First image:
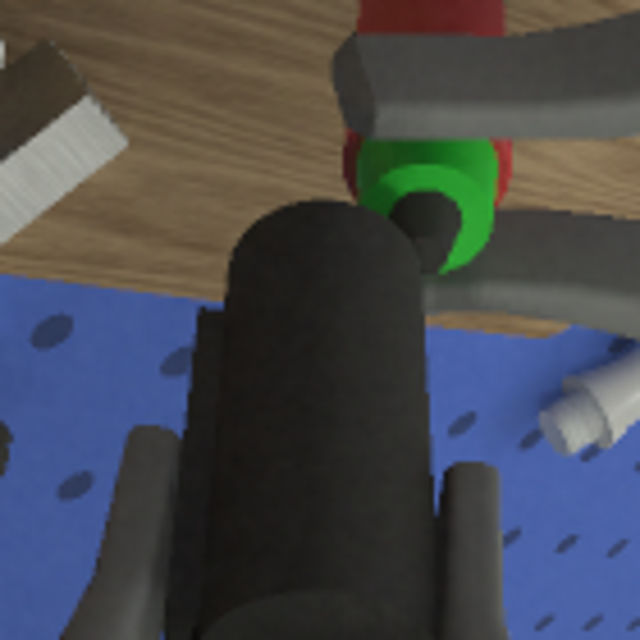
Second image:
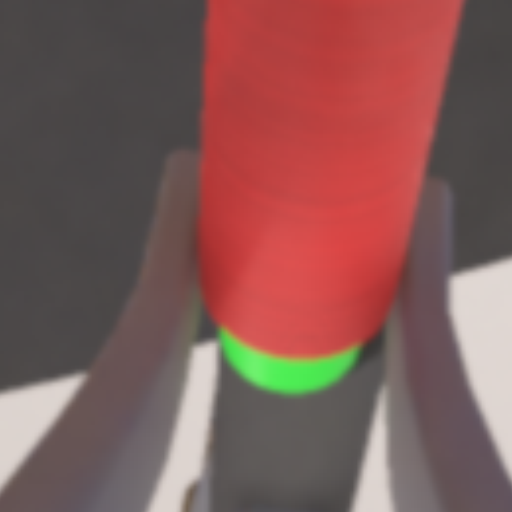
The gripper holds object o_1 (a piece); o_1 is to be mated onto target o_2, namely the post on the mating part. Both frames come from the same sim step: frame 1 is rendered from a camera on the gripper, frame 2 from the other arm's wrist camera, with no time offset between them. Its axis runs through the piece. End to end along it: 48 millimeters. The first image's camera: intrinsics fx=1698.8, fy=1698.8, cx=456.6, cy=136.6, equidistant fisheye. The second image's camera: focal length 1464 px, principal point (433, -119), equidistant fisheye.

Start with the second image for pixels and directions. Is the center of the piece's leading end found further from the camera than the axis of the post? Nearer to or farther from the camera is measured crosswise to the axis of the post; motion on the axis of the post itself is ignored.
yes
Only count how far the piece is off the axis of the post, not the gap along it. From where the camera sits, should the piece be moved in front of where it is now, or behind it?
in front
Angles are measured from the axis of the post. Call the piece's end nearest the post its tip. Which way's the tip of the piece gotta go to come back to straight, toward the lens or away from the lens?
Toward
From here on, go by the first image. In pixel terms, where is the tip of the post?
(424, 256)
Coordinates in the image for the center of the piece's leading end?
(324, 278)
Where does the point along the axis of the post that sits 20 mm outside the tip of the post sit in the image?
(421, 394)
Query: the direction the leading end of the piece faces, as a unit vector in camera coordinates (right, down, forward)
[-0.05, -0.53, 0.85]
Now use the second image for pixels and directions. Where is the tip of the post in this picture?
(286, 363)
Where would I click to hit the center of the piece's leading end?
(310, 302)
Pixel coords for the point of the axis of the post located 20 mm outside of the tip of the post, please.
(275, 453)
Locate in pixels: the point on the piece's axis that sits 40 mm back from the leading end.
(283, 483)
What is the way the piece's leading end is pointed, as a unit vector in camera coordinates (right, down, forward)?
[0.15, -0.78, -0.61]
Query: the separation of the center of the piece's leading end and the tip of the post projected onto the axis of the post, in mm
2.9 mm
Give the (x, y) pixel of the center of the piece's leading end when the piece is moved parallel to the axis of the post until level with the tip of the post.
(312, 286)
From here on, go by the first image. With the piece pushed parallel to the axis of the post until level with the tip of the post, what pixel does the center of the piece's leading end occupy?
(326, 259)
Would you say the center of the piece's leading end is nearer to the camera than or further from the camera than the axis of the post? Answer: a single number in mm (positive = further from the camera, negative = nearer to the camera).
1.2
